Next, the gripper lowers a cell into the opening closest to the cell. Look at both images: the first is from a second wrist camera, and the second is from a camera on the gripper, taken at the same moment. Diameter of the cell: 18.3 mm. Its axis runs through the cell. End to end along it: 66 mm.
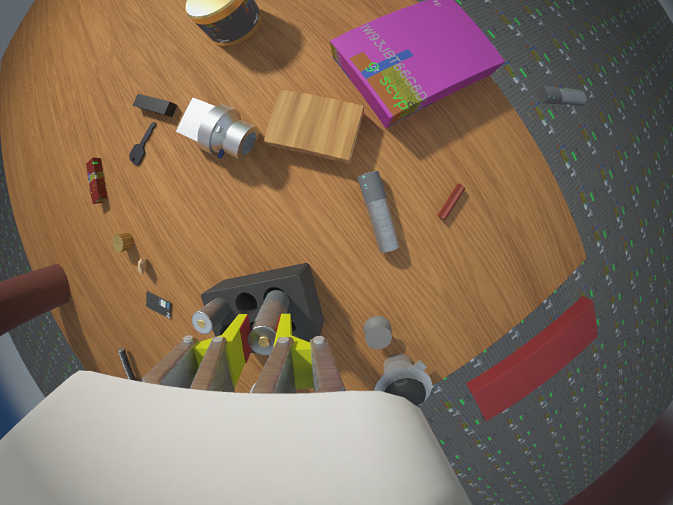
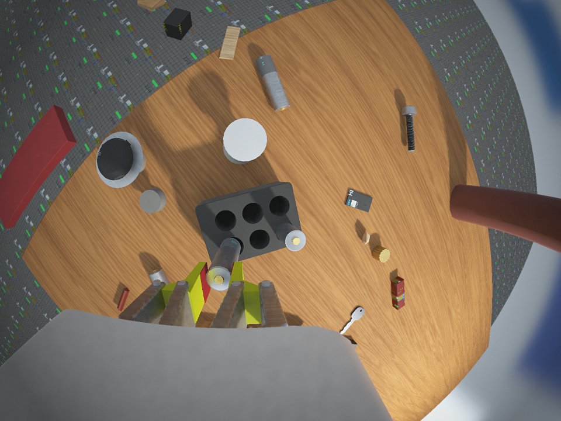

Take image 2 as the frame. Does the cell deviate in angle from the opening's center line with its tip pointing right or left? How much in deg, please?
9.3 degrees right
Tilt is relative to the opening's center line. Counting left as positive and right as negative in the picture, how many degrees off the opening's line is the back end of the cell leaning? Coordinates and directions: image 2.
9.3°
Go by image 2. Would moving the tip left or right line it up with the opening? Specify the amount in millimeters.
2.4 mm right
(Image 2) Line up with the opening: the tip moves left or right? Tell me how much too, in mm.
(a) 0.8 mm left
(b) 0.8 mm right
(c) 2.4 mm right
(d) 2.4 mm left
c
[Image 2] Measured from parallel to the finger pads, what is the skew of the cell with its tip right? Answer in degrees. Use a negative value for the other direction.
0.0
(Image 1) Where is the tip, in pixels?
(277, 301)
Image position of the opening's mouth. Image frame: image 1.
(275, 299)
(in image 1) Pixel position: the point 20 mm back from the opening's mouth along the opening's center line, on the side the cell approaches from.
(267, 308)
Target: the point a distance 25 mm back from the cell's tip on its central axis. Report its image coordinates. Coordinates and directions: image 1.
(273, 313)
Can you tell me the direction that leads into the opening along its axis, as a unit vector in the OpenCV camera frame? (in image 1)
[0.07, -0.18, 0.98]
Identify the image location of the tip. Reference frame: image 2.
(230, 247)
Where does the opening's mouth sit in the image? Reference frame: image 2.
(233, 247)
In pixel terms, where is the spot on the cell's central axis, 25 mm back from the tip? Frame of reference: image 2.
(227, 257)
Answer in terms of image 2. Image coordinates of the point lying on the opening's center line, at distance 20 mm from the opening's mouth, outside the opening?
(234, 254)
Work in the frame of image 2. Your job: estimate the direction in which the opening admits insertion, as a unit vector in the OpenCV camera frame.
[-0.25, -0.14, 0.96]
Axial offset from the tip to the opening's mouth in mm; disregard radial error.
2.9 mm
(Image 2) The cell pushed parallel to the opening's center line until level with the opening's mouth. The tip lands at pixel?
(230, 246)
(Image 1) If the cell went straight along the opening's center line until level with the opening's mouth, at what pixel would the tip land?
(278, 300)
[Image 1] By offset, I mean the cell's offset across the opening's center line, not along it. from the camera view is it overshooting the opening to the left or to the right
to the right
